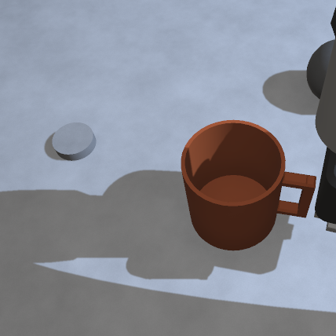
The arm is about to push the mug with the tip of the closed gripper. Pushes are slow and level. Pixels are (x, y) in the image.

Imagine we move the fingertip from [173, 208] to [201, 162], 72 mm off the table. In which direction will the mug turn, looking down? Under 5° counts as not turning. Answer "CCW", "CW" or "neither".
CW
